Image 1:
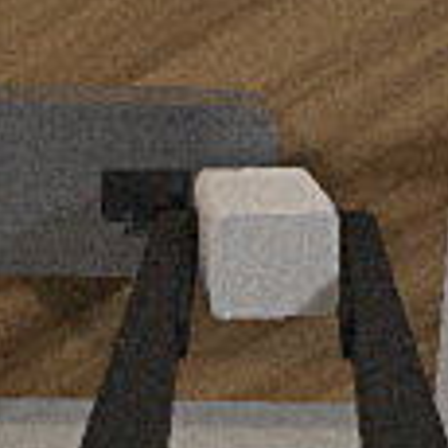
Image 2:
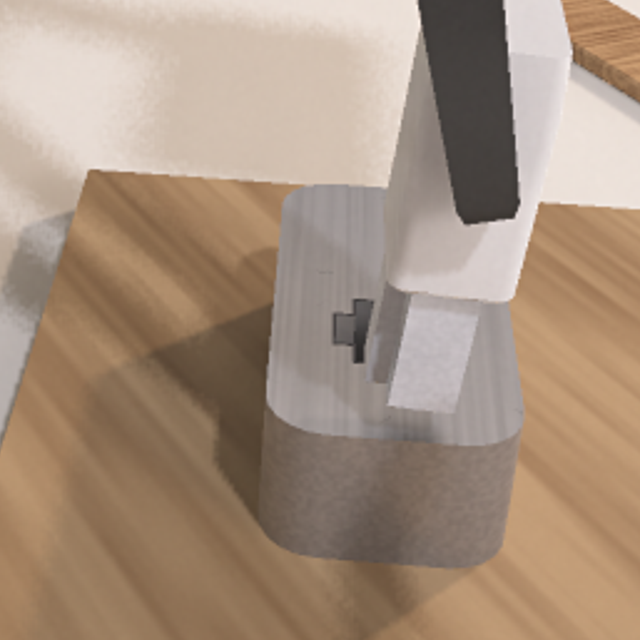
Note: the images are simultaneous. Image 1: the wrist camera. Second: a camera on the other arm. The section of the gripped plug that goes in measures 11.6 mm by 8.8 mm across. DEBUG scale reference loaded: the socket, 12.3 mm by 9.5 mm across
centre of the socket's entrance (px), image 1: (145, 195)
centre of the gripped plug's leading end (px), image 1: (243, 191)
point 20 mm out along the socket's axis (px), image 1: (128, 236)
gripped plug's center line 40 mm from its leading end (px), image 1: (273, 264)
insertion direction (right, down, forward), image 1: [0.00, -0.33, 0.94]
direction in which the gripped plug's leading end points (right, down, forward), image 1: [-0.10, -0.26, 0.96]
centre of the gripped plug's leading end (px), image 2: (418, 373)
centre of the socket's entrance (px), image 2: (388, 332)
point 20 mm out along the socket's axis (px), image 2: (406, 171)
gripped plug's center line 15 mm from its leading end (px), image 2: (445, 254)
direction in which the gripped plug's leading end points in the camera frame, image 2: [-0.11, 0.80, 0.58]
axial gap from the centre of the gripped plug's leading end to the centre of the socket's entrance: 4.9 mm
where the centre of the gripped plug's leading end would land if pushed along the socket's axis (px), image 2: (413, 413)
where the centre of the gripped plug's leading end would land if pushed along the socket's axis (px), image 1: (244, 182)

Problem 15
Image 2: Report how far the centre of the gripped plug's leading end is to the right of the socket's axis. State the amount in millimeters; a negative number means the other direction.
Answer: 3.6

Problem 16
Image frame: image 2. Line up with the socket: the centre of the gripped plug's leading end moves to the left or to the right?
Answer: left

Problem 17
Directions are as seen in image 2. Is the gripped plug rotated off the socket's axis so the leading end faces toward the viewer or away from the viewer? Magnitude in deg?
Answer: away, 5 degrees

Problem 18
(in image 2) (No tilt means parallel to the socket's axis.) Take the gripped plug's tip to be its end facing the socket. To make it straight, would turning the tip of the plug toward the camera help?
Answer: Yes

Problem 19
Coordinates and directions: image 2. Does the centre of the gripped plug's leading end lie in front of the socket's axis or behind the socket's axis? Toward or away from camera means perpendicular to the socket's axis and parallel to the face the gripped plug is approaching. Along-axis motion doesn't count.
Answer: in front

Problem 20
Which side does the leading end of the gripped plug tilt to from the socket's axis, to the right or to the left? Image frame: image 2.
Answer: left

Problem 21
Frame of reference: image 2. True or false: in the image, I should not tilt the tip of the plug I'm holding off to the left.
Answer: True

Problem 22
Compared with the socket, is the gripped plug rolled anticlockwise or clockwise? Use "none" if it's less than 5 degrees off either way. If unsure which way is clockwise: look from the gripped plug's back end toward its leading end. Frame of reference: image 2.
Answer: none
